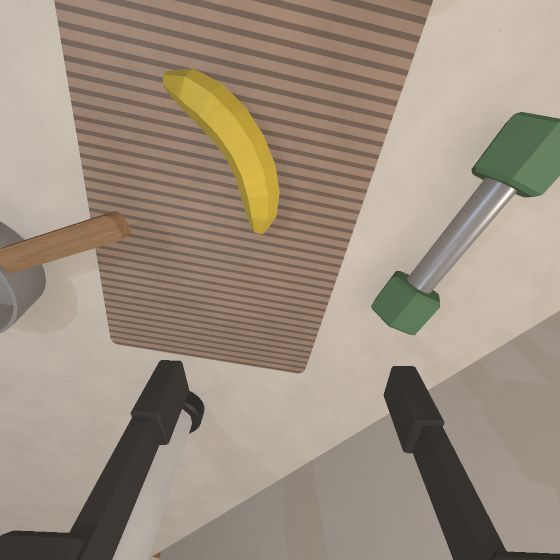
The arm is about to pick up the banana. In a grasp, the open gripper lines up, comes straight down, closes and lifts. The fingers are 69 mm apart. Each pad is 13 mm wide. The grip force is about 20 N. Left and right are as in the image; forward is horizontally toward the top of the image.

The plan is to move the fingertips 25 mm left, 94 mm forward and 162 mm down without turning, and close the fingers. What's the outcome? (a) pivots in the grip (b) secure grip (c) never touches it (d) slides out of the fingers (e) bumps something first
e
